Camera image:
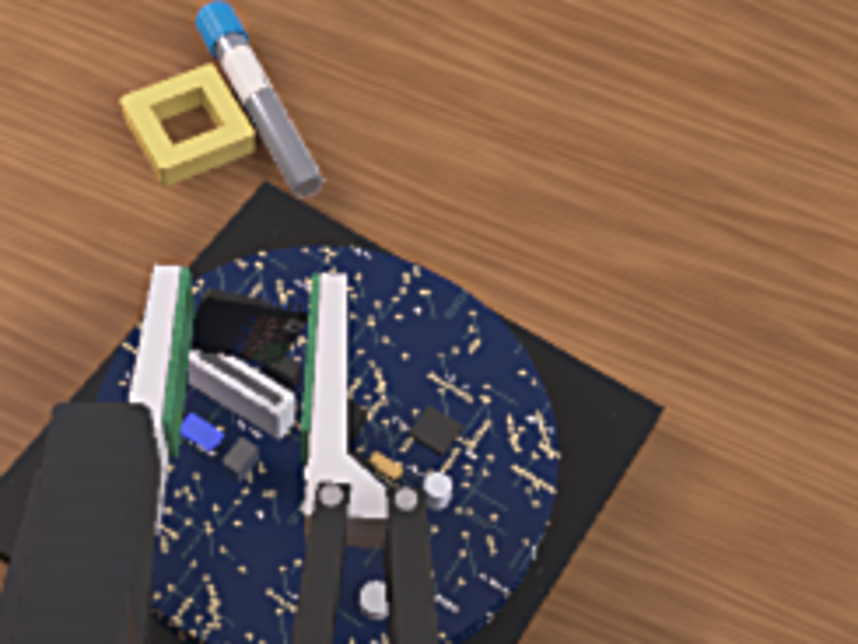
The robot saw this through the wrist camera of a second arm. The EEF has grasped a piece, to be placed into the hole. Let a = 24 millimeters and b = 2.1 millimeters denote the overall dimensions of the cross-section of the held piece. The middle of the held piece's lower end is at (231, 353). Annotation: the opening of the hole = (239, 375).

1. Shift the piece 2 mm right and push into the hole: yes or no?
No. Tilt the piece's upper end 13° left and 10° to the far side, pivoting on its leading end. Roll it 31° clockwise, as seen from its upper end. Then make that move, and slide it straight in.
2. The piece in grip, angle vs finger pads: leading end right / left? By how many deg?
left, 15°
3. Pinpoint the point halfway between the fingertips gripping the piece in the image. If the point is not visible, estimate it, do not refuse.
(252, 290)
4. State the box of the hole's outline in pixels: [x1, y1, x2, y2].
[196, 346, 283, 405]
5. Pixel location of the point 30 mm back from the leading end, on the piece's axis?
(258, 305)
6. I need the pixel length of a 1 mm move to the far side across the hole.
3.5
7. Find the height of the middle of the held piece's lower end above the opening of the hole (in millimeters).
11 mm
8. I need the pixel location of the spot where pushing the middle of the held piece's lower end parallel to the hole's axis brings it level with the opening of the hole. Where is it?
(233, 376)
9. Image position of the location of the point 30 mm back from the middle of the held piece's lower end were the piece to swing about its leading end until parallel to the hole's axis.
(224, 286)
